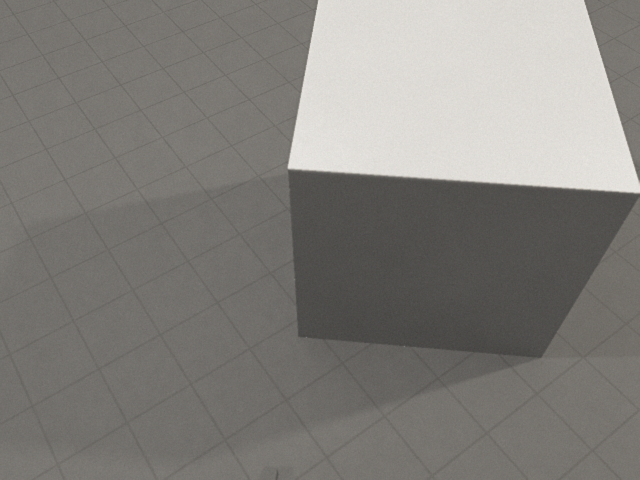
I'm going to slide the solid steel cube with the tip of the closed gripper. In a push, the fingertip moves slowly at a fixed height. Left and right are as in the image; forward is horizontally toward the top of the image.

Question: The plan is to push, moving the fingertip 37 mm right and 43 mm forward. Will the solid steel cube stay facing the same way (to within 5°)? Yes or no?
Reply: No
